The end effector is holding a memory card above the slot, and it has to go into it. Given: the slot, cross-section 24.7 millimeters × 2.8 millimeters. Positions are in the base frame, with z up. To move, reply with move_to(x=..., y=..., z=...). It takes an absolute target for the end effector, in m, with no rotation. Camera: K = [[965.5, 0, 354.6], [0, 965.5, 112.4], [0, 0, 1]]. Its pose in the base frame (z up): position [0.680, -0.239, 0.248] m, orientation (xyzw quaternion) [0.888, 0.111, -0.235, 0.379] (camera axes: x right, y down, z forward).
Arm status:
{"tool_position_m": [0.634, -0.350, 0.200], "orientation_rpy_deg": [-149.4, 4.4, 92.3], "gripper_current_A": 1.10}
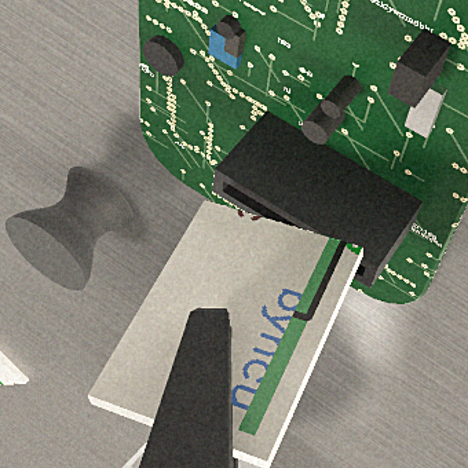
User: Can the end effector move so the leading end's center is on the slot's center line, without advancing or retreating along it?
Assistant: move_to(x=0.633, y=-0.355, z=0.200)
